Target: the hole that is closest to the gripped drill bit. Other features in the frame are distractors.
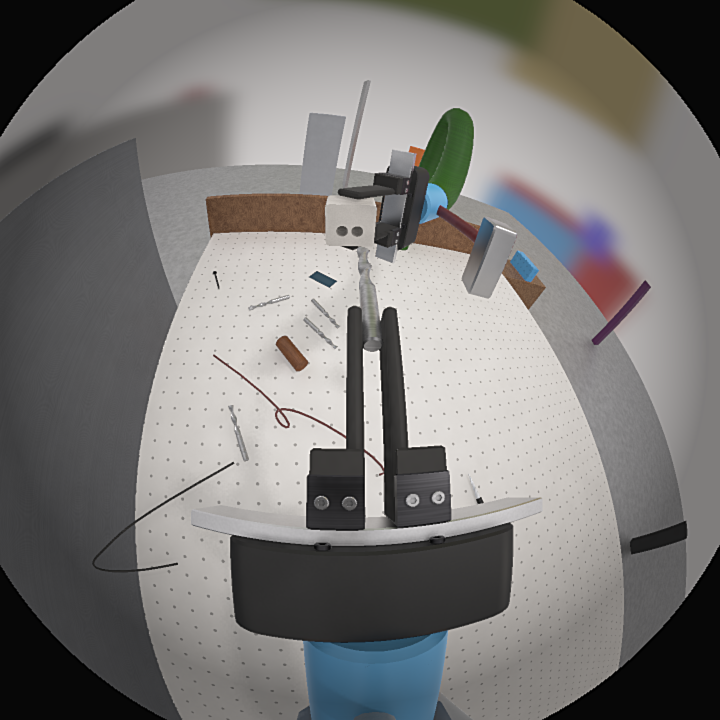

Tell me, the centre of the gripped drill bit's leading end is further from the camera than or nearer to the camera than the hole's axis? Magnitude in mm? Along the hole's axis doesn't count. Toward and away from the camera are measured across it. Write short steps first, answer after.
Leading end at (363, 249), hole at (357, 231)
Gap along the axis ≈ 28.9 mm
Pushed straight in, it lands at (361, 232)
Its miss has a component of 1.1 px further from the camera
Scale that way ≈ 1.19 px/mm
Offset = 1.1 / 1.19 = 0.9 mm
=> Further, 0.9 mm
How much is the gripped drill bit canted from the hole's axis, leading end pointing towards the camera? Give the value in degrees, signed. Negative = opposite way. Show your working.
If it were straight, the gripped drill bit would be seen about 28° from end-on
It's seen about 25° from end-on
Its tail end leans 28 - 25 = 3° nearer to the camera, so its leading end points further from the camera
=> -3
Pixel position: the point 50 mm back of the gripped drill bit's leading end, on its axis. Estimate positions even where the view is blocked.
(367, 292)
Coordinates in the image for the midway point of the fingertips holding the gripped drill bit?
(370, 319)
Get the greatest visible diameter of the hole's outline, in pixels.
12 px
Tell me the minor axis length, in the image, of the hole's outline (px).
10 px
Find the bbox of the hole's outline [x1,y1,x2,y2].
[351, 226, 363, 236]
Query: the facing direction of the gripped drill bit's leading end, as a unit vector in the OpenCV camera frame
[-0.01, -0.74, 0.67]
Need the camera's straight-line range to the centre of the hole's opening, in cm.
19.8 cm
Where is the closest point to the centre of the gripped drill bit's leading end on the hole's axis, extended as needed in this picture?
(358, 249)
